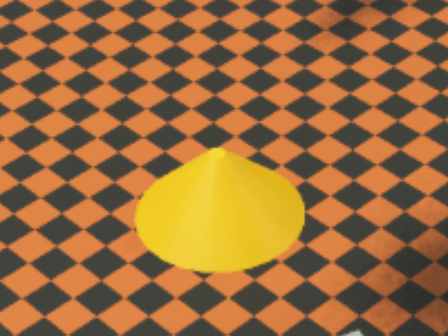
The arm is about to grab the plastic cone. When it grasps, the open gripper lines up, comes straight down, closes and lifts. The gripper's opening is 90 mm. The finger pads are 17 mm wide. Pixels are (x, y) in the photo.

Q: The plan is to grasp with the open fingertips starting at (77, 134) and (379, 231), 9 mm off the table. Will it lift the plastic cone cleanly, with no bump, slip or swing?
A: No.
